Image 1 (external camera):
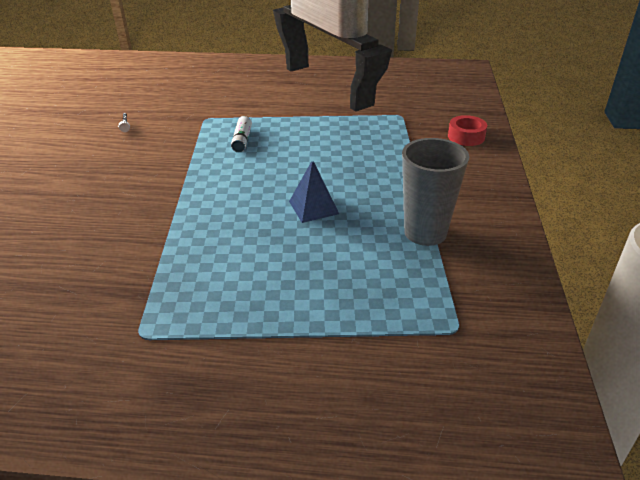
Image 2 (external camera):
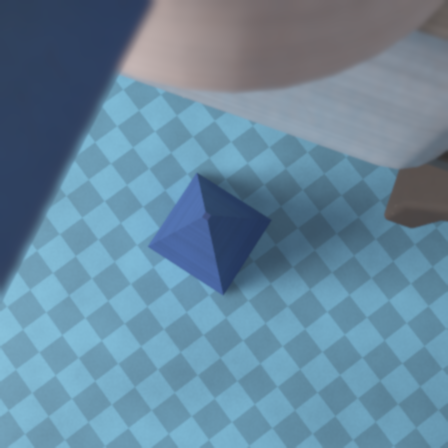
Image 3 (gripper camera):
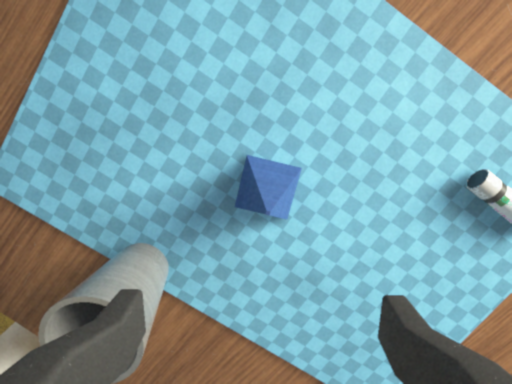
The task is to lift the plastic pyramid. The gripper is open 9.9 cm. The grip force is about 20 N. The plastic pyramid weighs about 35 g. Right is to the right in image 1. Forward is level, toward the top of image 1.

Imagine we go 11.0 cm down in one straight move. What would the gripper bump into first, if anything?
Nothing
